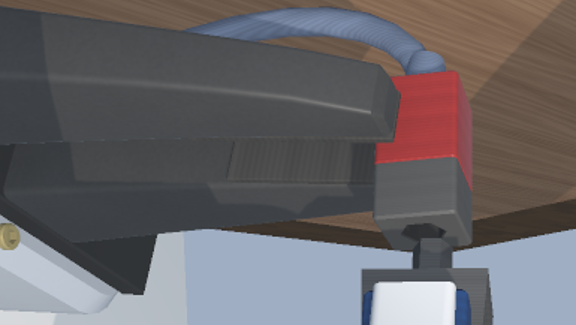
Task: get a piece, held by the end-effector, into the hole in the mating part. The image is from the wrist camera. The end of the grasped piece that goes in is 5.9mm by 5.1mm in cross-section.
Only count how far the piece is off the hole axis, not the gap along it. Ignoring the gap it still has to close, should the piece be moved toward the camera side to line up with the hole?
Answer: No
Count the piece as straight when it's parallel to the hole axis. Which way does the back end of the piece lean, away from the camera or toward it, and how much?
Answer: Toward the camera, 8 degrees.
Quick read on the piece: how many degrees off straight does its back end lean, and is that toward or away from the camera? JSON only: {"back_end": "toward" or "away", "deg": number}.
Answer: {"back_end": "toward", "deg": 8}
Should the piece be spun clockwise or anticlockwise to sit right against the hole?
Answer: anticlockwise
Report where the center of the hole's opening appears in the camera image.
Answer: [423, 233]
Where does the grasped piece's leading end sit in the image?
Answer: [433, 247]
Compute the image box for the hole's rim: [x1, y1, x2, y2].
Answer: [402, 223, 444, 241]
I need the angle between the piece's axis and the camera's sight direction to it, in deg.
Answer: 57°
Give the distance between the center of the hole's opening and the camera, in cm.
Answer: 13.7 cm
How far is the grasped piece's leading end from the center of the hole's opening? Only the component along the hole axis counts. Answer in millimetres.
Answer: 3 mm
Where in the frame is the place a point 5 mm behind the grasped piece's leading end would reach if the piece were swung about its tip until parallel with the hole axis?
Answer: [432, 278]
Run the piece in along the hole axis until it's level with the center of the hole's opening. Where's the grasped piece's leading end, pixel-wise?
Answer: [433, 229]
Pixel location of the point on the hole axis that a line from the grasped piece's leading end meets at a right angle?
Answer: [423, 250]
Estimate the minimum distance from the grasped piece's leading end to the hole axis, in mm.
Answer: 2 mm
